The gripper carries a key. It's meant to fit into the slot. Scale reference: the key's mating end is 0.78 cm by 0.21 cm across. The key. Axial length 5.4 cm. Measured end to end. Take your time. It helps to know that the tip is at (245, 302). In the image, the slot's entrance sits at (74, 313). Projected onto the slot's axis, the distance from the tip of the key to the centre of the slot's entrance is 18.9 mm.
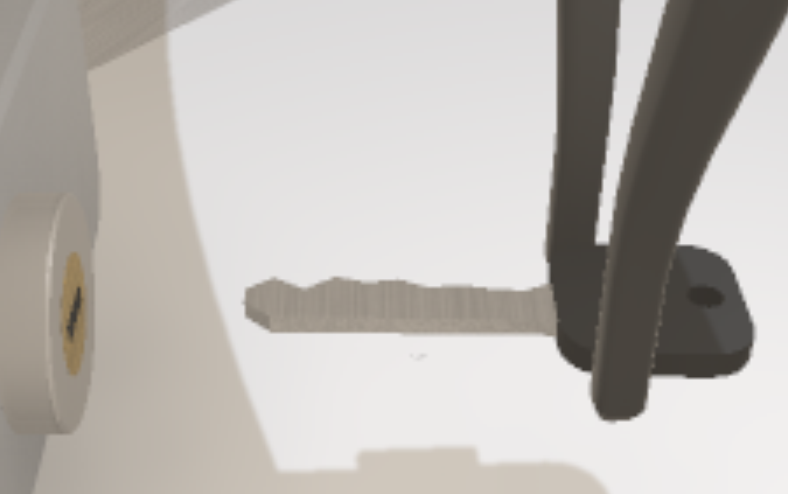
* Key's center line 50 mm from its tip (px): (704, 308)
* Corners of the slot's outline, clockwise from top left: (78, 280), (81, 300), (69, 348), (66, 328)
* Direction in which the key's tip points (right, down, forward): [-1.00, -0.01, 0.05]
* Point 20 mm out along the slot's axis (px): (255, 314)
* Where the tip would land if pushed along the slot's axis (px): (74, 302)
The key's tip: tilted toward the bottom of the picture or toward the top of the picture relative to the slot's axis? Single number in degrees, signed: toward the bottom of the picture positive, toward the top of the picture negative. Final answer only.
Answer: -0.6
